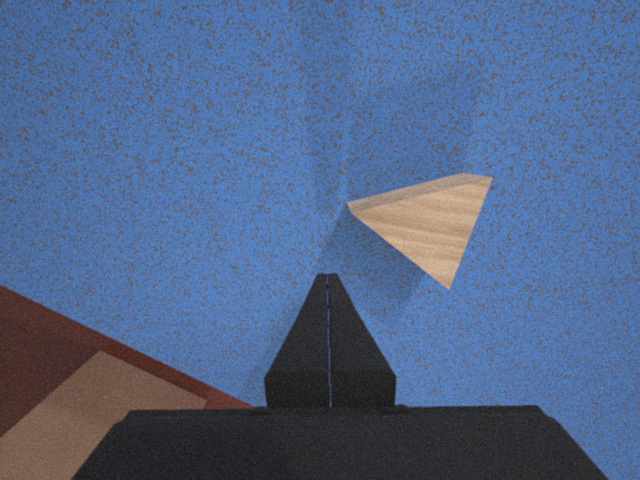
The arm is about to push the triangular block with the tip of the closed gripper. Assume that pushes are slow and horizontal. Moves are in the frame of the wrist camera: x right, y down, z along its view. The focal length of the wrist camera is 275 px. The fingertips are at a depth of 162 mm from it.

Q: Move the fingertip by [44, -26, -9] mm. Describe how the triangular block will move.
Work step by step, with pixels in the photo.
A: The push goes from [327, 278] to [407, 234].
In the photo, it goes mostly right.
The center of mass is at [420, 222]. Projected to the push's height, it's at [424, 224].
The push's line passes through the center of mass.
Pushing right, through the center of mass, slides it with almost no turn.
Answer: It slides along with almost no turn.
